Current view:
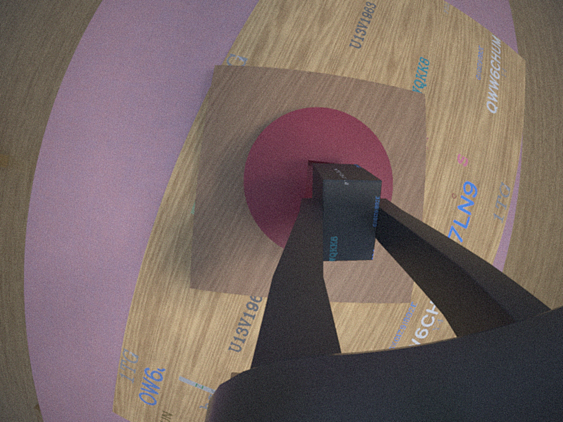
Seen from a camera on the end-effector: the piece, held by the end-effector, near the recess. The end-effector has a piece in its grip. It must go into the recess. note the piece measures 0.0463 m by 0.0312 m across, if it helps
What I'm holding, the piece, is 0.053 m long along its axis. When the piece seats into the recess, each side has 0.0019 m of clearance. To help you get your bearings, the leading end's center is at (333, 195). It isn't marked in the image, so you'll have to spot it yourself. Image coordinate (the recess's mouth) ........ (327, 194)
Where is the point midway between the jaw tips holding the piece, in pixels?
(344, 213)
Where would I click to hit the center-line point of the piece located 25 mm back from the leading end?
(340, 206)
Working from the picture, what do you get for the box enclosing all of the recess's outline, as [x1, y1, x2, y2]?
[302, 160, 351, 228]
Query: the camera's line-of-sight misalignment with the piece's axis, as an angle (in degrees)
18.7 degrees
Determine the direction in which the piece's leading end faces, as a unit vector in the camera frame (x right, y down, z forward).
[0.01, -0.33, 0.94]
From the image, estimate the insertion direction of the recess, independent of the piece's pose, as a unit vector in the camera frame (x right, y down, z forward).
[-0.02, -0.02, 1.00]
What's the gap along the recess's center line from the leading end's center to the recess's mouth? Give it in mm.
Unclear from nearly end-on: about 5 to 28 mm. A side view would settle it.
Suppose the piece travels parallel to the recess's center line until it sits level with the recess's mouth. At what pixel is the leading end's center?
(328, 196)
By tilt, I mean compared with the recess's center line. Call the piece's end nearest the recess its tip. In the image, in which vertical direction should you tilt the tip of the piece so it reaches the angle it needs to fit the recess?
Down
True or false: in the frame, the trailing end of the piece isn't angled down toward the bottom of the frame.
False
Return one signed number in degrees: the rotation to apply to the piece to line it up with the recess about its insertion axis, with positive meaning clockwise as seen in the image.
5.9
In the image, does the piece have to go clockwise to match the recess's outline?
Yes.
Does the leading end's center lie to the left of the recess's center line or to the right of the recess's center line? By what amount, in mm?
Right, 0.8 mm
